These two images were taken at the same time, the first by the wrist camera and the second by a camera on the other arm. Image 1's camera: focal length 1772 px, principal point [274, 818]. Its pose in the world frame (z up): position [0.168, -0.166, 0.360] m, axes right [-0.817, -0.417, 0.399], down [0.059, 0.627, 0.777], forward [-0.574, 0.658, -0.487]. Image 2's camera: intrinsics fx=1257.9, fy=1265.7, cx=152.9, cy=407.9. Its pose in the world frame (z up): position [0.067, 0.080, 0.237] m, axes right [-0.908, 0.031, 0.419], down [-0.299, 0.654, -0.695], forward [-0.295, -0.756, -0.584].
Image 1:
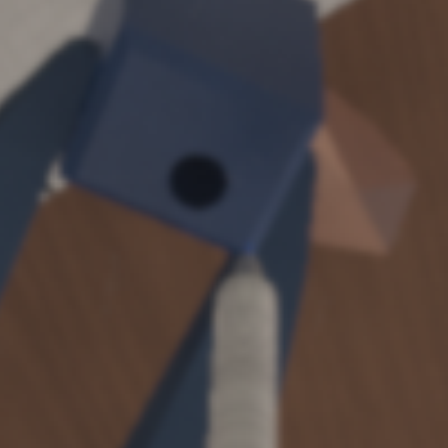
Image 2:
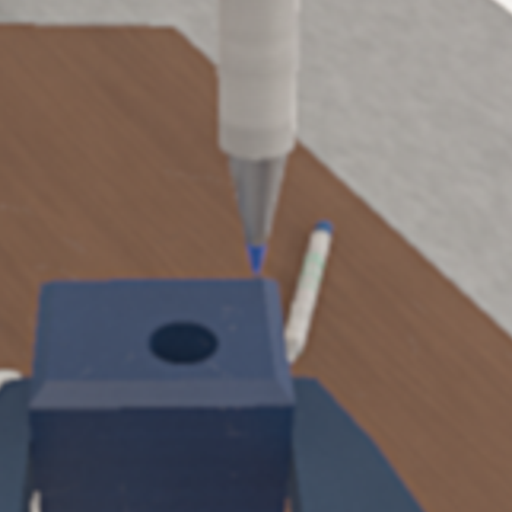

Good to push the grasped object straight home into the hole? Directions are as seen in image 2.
Not yet. Tilt the grasped object's tail end 2 degrees to the right and 2 degrees nearer to the camera, pivoting on its leading end. Shift the grasped object 9 mm to the left. Then guide it straight in.
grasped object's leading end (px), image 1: [247, 246]
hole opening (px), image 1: [198, 181]
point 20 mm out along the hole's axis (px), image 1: [196, 249]
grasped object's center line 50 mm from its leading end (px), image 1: [242, 426]
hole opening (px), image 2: [183, 342]
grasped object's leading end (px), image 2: [256, 271]
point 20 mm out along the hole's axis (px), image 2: [184, 205]
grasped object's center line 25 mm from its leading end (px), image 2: [257, 73]
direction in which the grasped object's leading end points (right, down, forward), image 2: [0.05, 0.78, 0.62]
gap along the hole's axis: 11 mm
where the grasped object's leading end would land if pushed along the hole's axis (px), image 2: [251, 345]
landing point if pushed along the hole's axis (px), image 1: [247, 209]
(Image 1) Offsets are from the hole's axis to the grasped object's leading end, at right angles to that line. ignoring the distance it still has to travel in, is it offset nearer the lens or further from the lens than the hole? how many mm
further from the lens, 4 mm
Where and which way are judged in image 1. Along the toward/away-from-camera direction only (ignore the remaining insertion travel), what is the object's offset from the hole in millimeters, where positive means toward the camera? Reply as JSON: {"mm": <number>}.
{"mm": -4}
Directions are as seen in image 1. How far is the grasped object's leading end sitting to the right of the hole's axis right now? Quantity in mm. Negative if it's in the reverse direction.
8
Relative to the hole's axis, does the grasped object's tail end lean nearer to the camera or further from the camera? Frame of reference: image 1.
nearer
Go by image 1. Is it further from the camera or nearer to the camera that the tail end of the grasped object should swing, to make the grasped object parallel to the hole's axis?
further
